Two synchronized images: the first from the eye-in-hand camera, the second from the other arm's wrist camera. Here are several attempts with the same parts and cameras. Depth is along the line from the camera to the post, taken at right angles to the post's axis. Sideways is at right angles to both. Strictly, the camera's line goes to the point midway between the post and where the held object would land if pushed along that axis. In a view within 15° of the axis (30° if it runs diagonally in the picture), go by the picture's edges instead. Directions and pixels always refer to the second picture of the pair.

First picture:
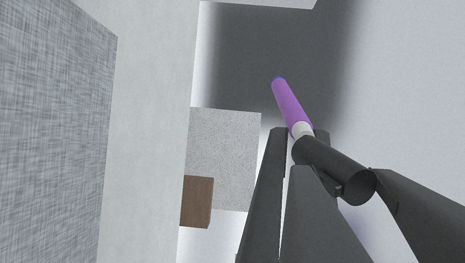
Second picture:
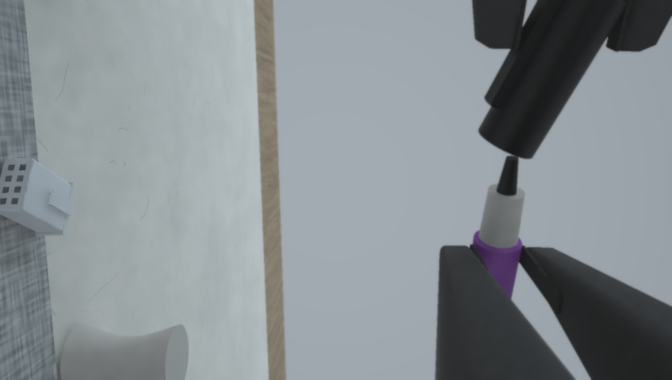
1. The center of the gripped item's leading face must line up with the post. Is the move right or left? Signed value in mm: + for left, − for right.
-2.1

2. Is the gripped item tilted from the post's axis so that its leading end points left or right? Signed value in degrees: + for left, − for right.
+20
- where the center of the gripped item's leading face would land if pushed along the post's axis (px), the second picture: (502, 158)
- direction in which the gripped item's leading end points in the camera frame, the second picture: [-0.38, 0.83, 0.41]
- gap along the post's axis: 3.3 mm

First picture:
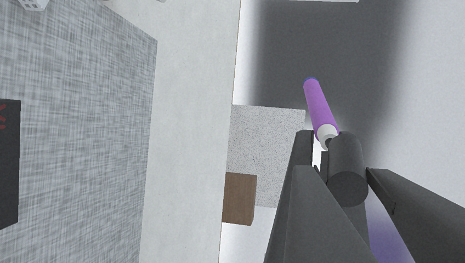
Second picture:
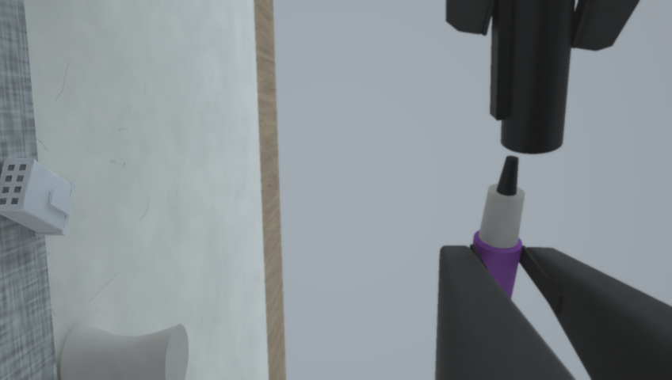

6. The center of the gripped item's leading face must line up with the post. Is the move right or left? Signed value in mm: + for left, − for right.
+3.2

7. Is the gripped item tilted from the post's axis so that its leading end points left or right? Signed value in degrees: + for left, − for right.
-7
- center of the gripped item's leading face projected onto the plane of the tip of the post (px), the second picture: (528, 154)
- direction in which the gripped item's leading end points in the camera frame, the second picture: [0.11, 0.88, 0.45]
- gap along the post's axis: 2.9 mm

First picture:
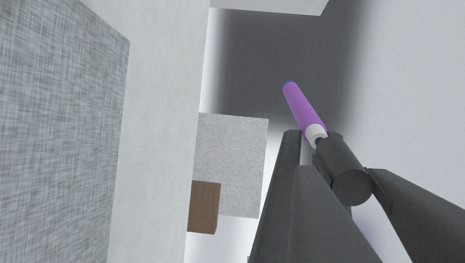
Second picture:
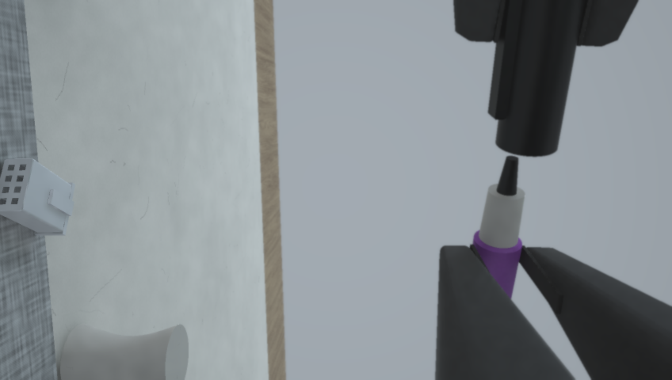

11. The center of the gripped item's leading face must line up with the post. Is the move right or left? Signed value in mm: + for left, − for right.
+2.2

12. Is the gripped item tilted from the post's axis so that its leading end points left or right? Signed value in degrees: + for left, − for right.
-2
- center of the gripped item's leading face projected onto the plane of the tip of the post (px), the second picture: (523, 158)
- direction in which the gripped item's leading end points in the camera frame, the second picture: [0.01, 0.90, 0.43]
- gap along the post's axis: 2.7 mm

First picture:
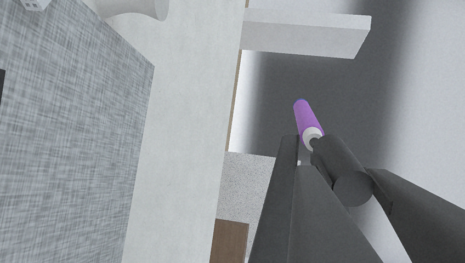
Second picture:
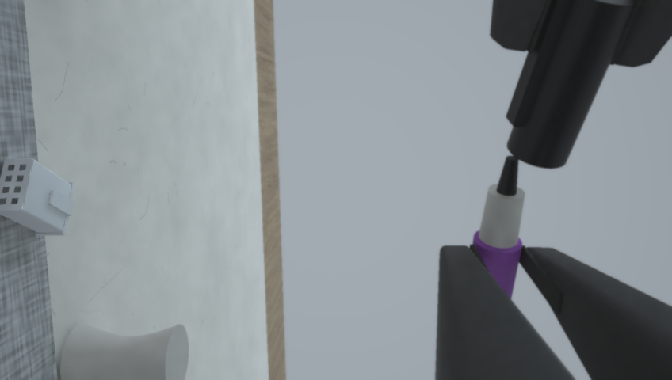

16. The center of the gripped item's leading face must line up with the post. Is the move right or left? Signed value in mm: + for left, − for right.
+4.5

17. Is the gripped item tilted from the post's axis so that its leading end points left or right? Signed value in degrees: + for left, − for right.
+9
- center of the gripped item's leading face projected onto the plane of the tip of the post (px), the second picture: (534, 158)
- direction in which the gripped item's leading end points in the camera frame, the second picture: [-0.13, 0.82, 0.55]
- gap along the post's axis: 1.2 mm

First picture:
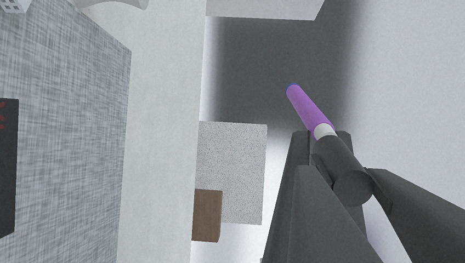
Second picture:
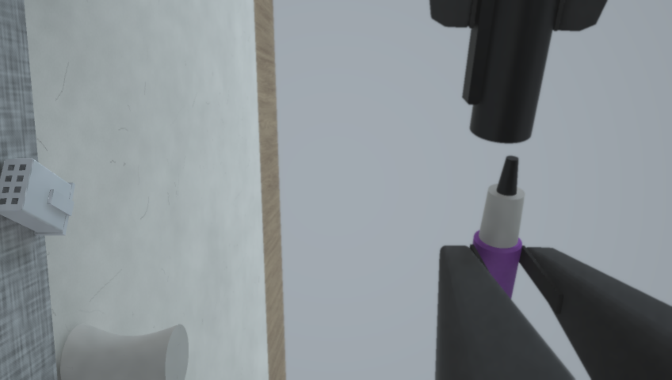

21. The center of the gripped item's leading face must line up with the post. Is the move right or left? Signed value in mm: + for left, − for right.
-3.4

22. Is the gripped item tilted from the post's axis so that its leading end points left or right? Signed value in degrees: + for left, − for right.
0
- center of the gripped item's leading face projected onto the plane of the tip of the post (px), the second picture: (495, 156)
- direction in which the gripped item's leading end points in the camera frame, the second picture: [-0.02, 0.88, 0.47]
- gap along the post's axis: 5.6 mm
